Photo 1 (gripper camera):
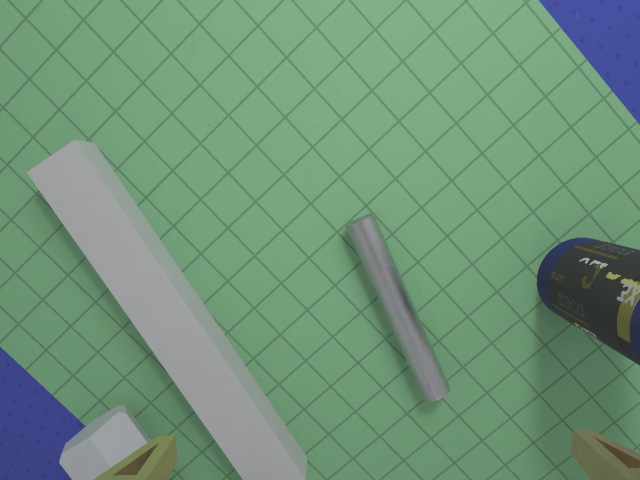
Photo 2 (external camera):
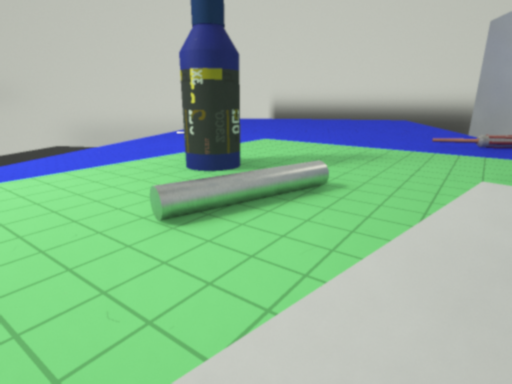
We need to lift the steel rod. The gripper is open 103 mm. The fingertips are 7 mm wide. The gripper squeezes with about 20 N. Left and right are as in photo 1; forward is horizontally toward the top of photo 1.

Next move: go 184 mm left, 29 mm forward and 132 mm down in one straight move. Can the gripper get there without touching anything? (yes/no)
yes
